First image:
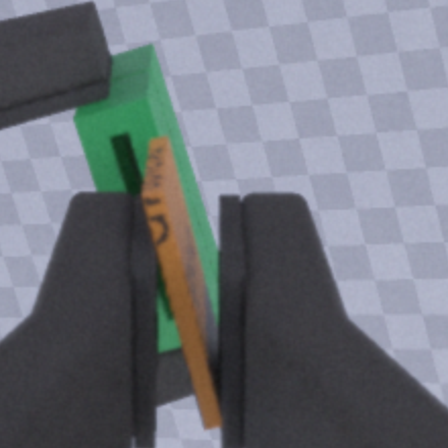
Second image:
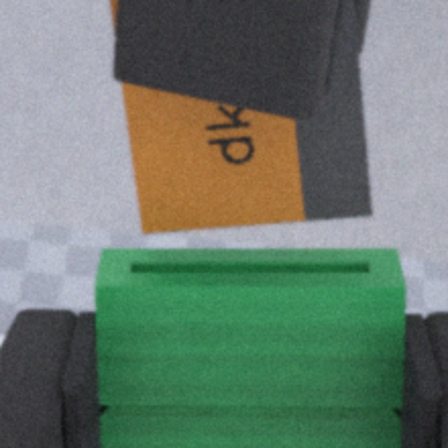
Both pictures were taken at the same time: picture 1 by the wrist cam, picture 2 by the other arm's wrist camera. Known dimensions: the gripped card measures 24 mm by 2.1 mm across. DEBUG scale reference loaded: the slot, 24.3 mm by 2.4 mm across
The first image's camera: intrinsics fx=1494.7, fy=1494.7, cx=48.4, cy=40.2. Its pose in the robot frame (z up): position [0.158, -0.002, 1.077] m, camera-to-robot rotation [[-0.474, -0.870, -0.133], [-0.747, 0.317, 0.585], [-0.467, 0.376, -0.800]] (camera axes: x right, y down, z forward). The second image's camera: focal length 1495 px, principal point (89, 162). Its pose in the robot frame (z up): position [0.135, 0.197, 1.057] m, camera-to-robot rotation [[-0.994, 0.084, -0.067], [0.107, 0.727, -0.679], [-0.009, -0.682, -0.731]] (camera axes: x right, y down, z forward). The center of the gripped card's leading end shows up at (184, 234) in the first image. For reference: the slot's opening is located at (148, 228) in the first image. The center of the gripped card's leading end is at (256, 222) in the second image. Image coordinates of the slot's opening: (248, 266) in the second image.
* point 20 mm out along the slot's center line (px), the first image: (144, 291)
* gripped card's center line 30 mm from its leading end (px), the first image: (183, 306)
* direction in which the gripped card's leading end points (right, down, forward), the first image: [0.09, -0.11, 0.99]
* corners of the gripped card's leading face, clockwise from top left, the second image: (144, 227), (372, 209), (372, 216), (142, 235)
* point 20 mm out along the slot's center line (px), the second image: (247, 82)
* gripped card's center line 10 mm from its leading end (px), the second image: (246, 132)
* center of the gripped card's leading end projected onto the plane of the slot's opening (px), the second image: (256, 249)
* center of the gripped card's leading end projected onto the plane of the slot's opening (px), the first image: (184, 225)
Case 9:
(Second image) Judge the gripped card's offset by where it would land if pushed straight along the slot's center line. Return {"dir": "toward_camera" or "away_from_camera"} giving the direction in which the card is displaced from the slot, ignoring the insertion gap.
{"dir": "away_from_camera"}
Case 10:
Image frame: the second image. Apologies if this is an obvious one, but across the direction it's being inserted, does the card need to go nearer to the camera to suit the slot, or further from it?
nearer
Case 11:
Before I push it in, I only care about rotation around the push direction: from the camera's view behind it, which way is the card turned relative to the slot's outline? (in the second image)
Clockwise
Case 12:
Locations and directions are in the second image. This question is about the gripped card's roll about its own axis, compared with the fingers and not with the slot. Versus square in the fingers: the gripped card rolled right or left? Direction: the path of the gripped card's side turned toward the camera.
right
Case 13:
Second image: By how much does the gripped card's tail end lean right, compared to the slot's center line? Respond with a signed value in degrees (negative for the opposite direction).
-6
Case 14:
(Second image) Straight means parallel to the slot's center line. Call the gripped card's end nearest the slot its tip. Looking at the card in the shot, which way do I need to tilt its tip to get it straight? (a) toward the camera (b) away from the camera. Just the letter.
b
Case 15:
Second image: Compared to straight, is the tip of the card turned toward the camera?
Yes
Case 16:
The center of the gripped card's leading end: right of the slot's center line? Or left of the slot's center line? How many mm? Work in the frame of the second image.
right, 1 mm
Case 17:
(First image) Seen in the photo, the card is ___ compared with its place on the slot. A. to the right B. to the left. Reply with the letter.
A
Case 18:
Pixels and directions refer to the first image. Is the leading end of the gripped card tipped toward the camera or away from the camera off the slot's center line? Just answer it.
away
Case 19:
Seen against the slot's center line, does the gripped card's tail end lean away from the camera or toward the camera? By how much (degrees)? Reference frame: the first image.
toward, 6°
